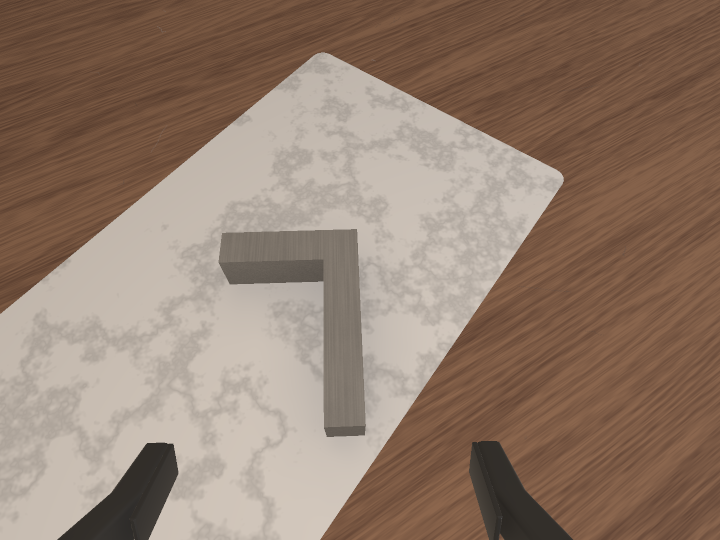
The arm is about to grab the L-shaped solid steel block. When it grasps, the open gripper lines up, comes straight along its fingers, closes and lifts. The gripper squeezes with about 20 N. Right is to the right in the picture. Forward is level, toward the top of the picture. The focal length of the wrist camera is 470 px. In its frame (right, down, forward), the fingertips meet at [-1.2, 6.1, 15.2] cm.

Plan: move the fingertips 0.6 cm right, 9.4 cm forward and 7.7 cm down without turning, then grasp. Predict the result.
It's held firmly, and lifts cleanly.

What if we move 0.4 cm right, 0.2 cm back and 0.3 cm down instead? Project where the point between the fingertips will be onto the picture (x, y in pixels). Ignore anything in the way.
[337, 465]

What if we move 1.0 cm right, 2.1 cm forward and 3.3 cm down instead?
[355, 412]
